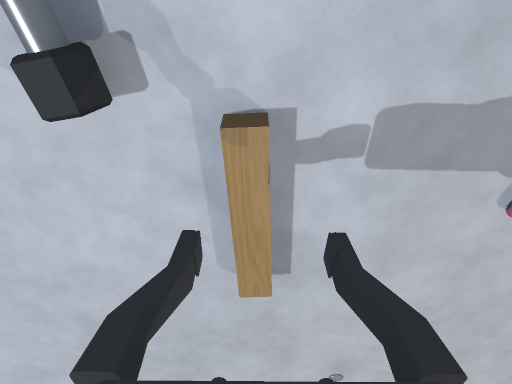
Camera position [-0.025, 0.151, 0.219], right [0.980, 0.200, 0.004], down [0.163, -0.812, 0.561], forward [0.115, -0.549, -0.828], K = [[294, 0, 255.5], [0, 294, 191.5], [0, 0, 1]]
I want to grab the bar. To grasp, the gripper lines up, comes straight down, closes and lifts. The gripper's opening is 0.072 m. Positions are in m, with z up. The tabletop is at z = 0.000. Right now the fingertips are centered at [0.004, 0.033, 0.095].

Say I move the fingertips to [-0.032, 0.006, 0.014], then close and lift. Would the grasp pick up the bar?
No

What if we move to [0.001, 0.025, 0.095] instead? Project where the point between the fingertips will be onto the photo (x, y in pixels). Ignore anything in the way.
[254, 254]

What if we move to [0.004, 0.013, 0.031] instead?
[255, 205]

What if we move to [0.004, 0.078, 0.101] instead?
[284, 186]

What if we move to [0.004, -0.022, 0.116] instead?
[245, 332]

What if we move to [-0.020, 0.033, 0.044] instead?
[228, 189]

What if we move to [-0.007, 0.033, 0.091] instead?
[244, 237]

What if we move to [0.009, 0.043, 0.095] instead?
[275, 233]

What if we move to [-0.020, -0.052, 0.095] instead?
[206, 323]
